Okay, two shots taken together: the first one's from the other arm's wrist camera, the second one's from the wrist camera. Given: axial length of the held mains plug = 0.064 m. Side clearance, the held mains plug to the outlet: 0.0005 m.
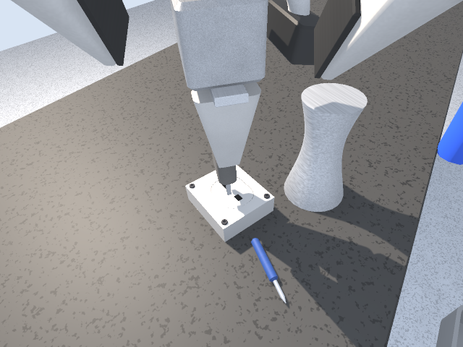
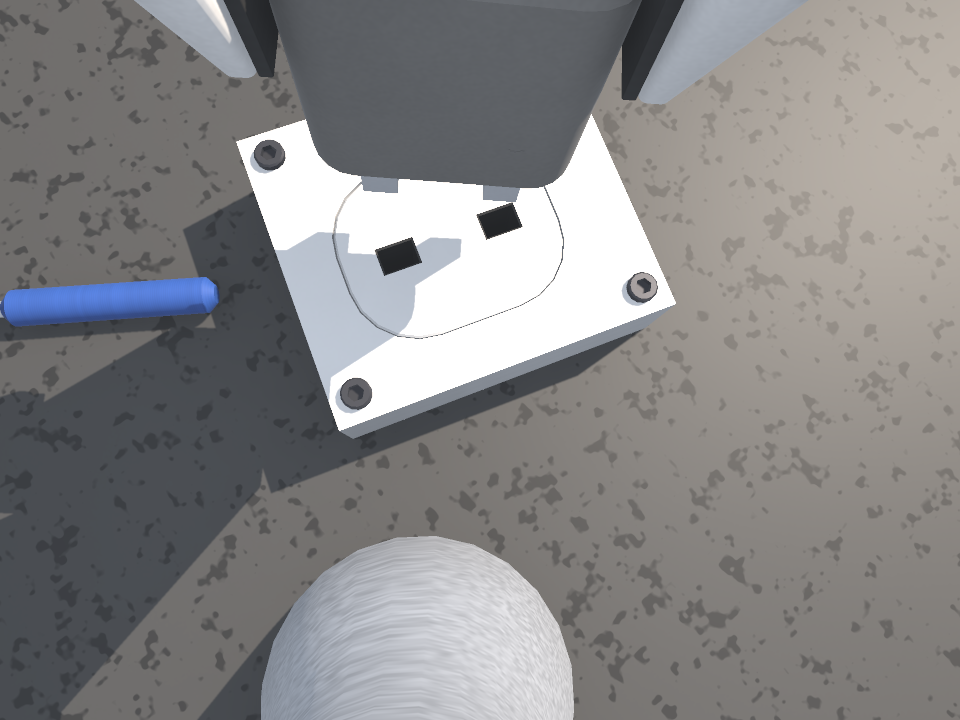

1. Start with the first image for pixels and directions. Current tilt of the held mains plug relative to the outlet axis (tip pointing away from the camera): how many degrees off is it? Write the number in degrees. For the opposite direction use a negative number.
-1
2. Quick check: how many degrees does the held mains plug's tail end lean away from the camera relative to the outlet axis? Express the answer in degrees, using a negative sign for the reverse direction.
+1
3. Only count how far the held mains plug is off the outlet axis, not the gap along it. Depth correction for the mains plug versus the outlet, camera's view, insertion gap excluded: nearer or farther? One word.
farther
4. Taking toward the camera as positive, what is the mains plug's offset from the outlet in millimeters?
3 mm
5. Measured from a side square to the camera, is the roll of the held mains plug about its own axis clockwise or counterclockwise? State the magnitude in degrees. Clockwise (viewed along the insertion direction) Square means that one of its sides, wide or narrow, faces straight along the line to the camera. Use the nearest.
counterclockwise, 7 degrees
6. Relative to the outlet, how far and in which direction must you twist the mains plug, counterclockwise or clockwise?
Twist it 24° counterclockwise.
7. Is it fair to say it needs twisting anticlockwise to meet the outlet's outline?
Yes
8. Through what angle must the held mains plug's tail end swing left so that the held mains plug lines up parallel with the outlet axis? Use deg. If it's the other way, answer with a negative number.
-1
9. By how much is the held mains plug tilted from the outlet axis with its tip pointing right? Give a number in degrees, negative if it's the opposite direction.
+1
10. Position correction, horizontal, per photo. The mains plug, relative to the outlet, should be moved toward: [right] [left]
Right
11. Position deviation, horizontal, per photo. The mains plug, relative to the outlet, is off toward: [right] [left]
Left
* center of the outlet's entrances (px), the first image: [231, 191]
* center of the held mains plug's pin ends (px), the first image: [226, 185]
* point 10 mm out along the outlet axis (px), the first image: [231, 184]
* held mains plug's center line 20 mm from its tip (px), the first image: [224, 170]
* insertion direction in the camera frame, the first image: [0.05, 0.71, 0.71]
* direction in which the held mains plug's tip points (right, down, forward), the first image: [0.07, 0.72, 0.69]
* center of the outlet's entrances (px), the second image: [449, 238]
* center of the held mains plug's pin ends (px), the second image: [440, 187]
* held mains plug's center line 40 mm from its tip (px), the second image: [448, 54]
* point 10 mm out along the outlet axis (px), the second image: [450, 219]
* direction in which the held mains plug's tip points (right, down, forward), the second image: [-0.08, 0.19, 0.98]
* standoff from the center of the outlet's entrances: 12 mm
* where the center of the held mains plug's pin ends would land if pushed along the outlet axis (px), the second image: [440, 213]
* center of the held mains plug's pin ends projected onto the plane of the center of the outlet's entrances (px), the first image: [227, 193]
